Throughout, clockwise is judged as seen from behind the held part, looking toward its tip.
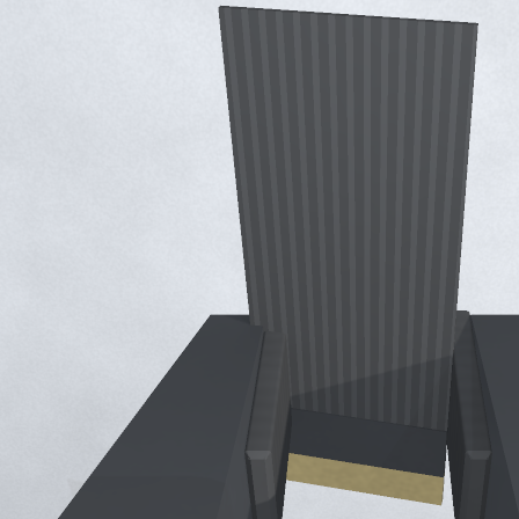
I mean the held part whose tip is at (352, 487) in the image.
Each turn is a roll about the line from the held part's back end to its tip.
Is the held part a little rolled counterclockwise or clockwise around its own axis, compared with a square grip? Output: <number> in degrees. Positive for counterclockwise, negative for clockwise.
-13
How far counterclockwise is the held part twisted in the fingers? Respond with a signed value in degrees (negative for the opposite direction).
-13
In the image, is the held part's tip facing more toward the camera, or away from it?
Away
